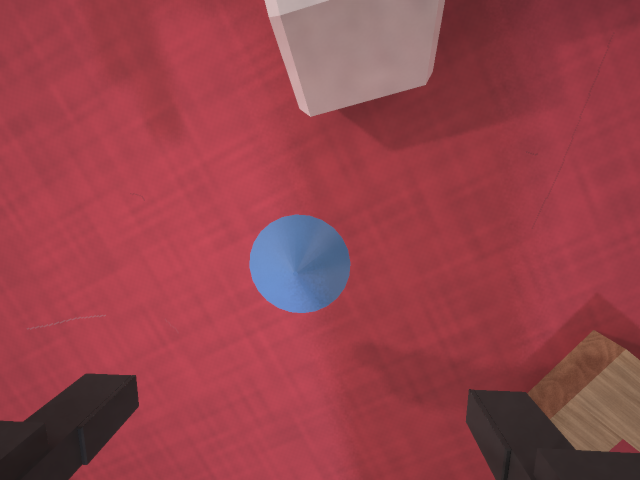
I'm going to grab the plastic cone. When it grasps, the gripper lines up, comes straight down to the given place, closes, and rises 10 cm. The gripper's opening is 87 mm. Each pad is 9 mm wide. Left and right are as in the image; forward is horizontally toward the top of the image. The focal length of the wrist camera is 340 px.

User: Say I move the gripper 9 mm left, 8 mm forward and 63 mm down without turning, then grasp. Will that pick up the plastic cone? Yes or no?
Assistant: No
